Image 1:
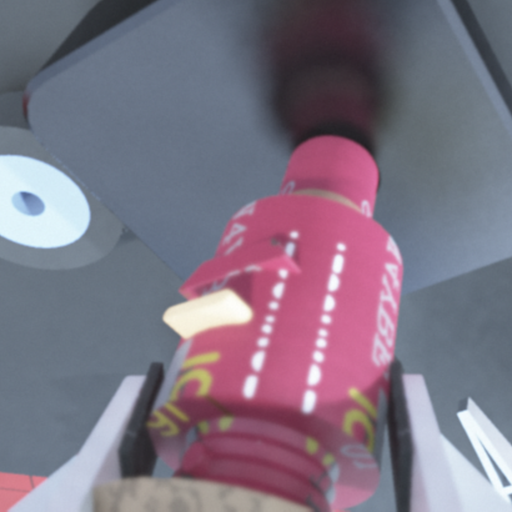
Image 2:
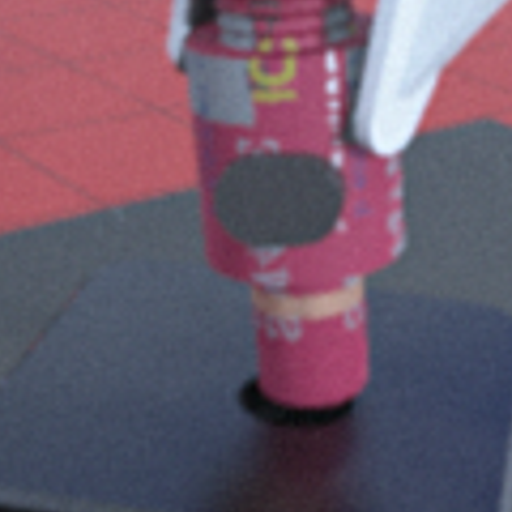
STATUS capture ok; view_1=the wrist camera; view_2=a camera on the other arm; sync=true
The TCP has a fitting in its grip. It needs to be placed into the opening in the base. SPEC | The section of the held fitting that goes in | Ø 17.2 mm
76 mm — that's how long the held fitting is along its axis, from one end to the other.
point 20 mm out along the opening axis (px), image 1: (327,252)
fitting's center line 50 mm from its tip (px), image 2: (291,71)
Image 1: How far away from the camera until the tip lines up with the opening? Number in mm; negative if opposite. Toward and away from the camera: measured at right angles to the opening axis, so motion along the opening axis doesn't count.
3.8
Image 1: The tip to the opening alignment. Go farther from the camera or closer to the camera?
farther
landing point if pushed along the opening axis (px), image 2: (313,391)
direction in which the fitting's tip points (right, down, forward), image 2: [0.08, 0.89, 0.45]
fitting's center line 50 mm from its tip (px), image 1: (272,416)
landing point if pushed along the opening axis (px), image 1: (334,163)
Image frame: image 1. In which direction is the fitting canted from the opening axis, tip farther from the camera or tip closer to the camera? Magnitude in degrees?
closer, 4°
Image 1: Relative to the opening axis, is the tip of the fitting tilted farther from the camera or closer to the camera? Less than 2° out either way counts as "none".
closer
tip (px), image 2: (314,381)
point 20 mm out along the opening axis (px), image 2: (303,284)
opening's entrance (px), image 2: (295,398)
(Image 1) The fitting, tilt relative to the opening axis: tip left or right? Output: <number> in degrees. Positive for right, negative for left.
7
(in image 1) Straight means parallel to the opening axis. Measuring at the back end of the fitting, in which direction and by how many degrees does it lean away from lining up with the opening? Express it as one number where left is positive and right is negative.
+7°
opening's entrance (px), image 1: (333,178)
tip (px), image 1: (334,169)
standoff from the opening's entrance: 1.8 mm
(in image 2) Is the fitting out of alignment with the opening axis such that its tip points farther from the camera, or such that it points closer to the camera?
closer
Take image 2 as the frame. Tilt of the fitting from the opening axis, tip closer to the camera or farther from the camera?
closer
